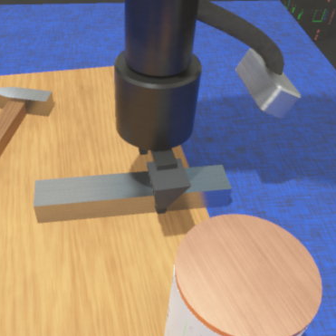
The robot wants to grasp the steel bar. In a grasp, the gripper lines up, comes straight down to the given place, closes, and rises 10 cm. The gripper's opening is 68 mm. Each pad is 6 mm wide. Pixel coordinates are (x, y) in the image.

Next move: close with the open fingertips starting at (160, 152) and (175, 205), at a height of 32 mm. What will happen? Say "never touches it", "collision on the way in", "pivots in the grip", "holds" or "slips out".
never touches it
